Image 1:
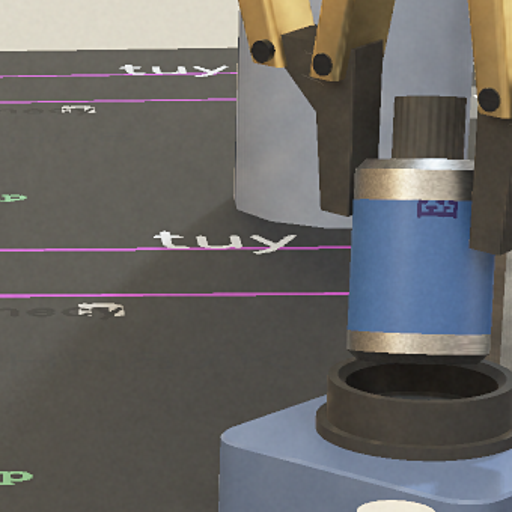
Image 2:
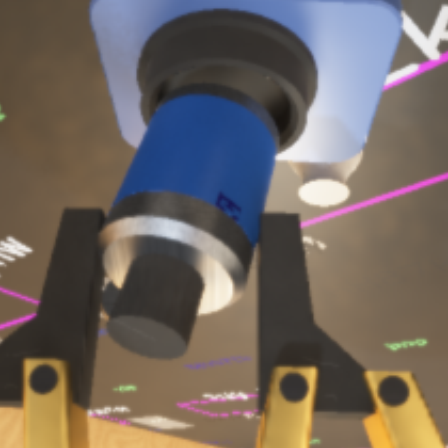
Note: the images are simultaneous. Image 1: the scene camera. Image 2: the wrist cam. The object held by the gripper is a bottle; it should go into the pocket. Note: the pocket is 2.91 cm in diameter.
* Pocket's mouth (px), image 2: (223, 117)
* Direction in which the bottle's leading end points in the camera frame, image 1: [-0.02, 0.99, 0.11]
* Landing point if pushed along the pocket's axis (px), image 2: (218, 118)
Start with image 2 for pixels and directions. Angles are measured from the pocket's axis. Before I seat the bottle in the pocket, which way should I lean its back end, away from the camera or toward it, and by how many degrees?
Away from the camera, by 11 degrees.
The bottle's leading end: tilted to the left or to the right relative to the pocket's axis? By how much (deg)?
9 degrees right
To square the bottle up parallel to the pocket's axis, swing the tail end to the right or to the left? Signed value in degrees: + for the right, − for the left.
9
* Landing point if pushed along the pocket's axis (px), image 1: (416, 375)
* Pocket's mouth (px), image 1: (421, 376)
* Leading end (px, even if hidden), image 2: (217, 129)
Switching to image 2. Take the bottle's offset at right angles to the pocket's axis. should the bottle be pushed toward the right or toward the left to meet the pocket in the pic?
toward the right
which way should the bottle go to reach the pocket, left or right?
right
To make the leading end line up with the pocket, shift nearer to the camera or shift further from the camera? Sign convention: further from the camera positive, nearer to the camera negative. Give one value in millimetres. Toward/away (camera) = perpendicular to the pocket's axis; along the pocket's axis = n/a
-0.5
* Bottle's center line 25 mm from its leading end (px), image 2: (187, 217)
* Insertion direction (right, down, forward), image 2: [0.09, -0.87, 0.48]
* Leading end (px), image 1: (417, 361)
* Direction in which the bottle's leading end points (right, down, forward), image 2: [0.23, -0.74, 0.63]
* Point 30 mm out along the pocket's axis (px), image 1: (429, 225)
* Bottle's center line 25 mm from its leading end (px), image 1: (423, 232)
